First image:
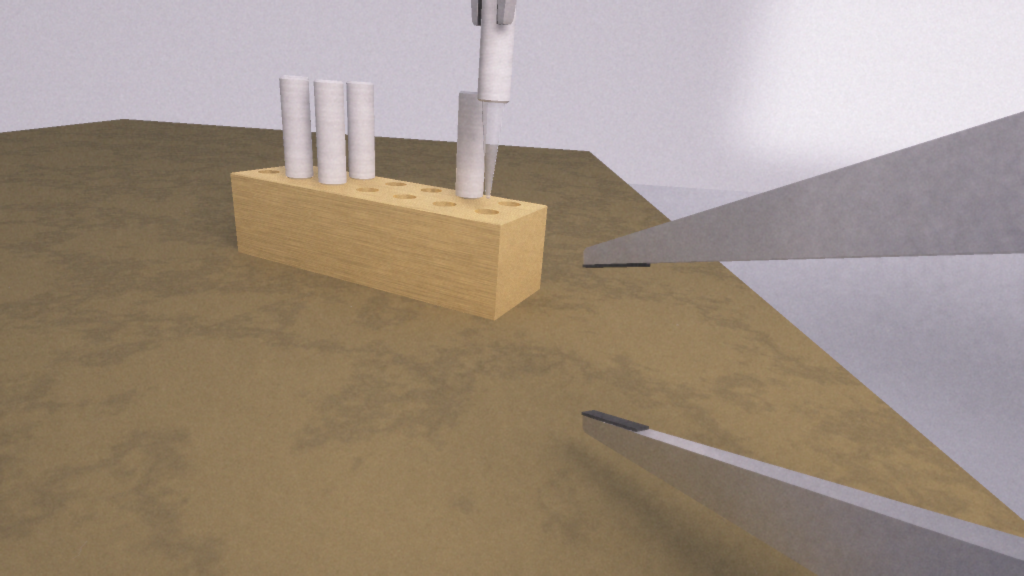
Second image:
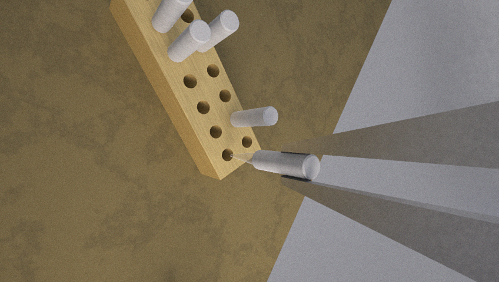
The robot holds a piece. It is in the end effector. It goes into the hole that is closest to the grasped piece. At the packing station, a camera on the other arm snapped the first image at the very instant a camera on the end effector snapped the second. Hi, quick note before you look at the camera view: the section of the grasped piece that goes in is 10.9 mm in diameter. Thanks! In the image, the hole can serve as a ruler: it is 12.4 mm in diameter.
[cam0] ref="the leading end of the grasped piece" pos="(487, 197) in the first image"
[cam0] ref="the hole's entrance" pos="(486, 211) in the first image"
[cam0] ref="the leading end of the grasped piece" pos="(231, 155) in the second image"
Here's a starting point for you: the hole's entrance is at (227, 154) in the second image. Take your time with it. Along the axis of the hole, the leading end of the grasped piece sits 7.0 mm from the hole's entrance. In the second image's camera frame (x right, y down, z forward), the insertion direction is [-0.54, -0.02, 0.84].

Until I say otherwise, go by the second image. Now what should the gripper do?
It's lined up and straight, so guide it straight in.

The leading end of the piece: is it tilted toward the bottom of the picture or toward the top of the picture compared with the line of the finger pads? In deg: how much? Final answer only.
0°
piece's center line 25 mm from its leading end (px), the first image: (490, 146)
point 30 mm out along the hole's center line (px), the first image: (490, 150)
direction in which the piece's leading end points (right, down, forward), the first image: [-0.07, 0.94, 0.35]
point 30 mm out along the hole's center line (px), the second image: (244, 157)
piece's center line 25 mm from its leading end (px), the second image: (245, 157)
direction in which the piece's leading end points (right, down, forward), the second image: [-0.55, -0.02, 0.84]
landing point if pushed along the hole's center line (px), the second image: (227, 155)
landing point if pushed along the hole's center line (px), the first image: (486, 211)
